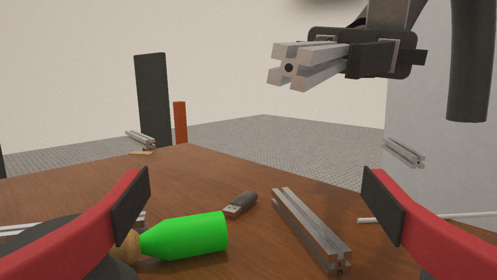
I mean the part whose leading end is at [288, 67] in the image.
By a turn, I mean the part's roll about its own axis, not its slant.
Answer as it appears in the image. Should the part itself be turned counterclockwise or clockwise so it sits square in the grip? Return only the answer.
counterclockwise
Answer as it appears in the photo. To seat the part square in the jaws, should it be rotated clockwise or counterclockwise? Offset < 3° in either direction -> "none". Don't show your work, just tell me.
counterclockwise
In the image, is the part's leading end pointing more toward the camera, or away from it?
toward
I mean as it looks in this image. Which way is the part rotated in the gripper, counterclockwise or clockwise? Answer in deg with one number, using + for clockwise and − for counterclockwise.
6
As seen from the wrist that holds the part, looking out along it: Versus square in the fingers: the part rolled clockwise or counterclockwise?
counterclockwise
